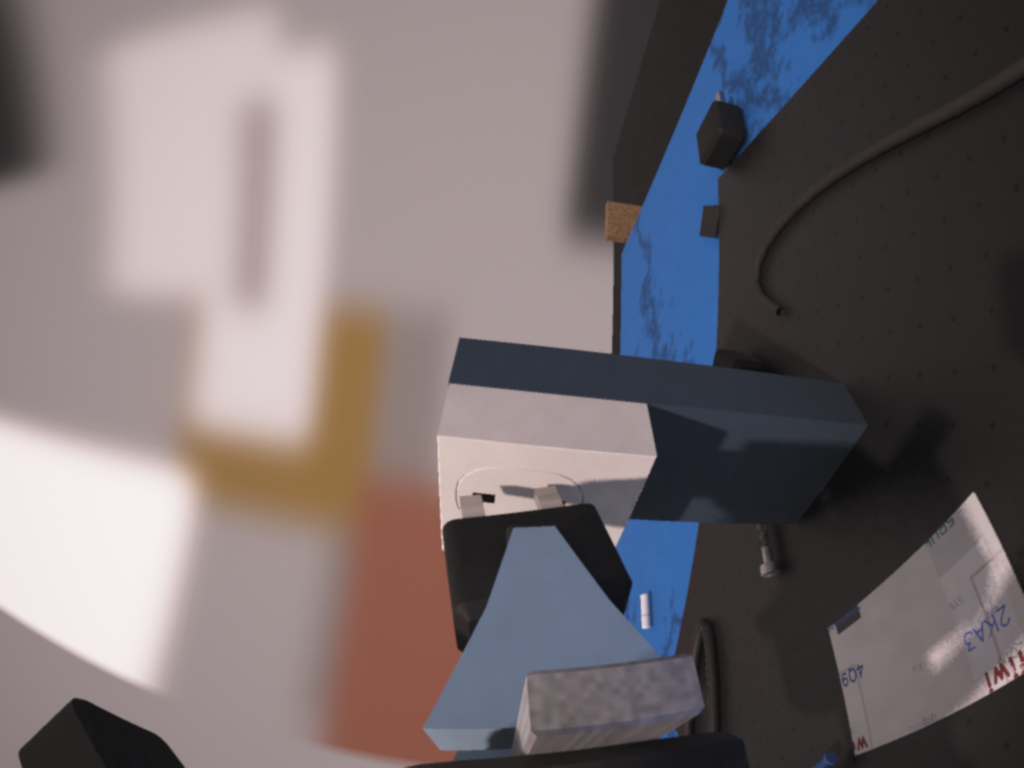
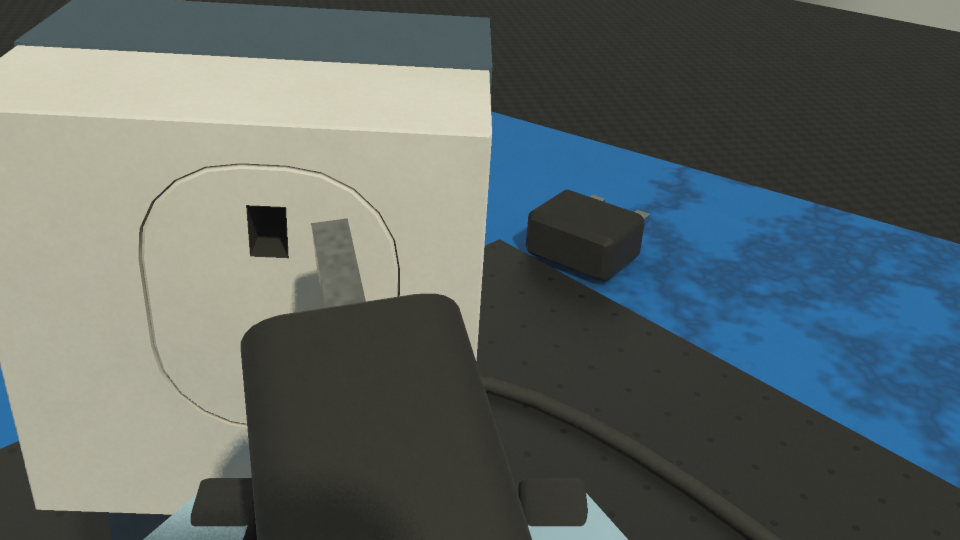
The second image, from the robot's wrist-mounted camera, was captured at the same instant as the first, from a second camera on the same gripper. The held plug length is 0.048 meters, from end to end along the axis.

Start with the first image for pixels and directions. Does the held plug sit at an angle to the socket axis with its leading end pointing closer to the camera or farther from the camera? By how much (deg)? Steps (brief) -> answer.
Leading end at [507, 495]
10 mm back along its center line: [514, 518]
If it were straight, that would be at [505, 523]
The difference has a component of 4.7 px closer to the camera
At about 1.99 px/mm, that's 4.7 / 1.99 = 2.4 mm
Its tail end leans asin(2.4 / 10) = 14° that way, so its leading end points farther from the camera
Final answer: 14° farther

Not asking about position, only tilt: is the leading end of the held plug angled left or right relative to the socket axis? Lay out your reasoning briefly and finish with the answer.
Leading end at [507, 495]
10 mm back along its center line: [514, 518]
If it were straight, that would be at [505, 523]
The difference has a component of 8.6 px right
At about 3.6 px/mm, that's 8.6 / 3.6 = 2.4 mm
Its tail end leans asin(2.4 / 10) = 14° that way, so its leading end points left
Final answer: Left

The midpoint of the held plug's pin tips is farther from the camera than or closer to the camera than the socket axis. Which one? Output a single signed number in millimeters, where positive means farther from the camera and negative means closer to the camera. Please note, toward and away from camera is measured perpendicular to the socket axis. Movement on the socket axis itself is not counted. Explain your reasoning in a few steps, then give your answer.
The first image: leading end at [507, 495], socket at [518, 501]
The second image: leading end at [338, 306], socket at [272, 308]
Let g be the gap along the axis, d the offset away from the first image's camera, and s the offset to the right in the first image
s ≈ -3.6 mm
In the first image it looks -1.6 mm out along the axis: 0.81 g + 0.59 d + 0.01 s = -1.6
In the second image it looks 7.2 mm across the axis (right is positive): -0.94 d + 0.35 s = 7.2
Solving: g = 4.6 mm, d = -9.0 mm
Final answer: -9.0

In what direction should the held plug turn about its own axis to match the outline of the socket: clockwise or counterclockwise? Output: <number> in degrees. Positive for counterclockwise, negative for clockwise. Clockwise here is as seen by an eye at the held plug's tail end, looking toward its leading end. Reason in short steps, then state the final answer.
Across its leading end, its midline runs from [459, 500] to [554, 489]
Matched to the socket, that would run from [459, 498] to [554, 492]
So it's rolled about 3° counterclockwise
Final answer: -3
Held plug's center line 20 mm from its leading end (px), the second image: [364, 441]
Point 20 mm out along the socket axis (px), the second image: [238, 409]
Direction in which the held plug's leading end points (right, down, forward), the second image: [-0.24, -0.69, 0.69]
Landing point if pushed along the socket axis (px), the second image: [343, 285]
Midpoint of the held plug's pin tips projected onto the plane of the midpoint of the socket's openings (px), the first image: [508, 482]

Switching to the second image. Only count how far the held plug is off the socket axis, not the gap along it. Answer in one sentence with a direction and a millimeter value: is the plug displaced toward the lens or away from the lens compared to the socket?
It is displaced 6.1 mm toward the lens.
